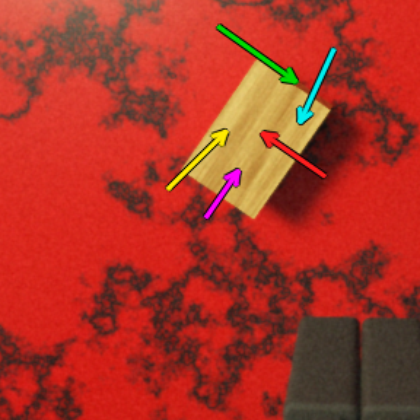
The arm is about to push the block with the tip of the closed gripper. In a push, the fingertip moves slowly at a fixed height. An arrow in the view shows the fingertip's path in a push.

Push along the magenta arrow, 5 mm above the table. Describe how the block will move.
It slides along with almost no turn.
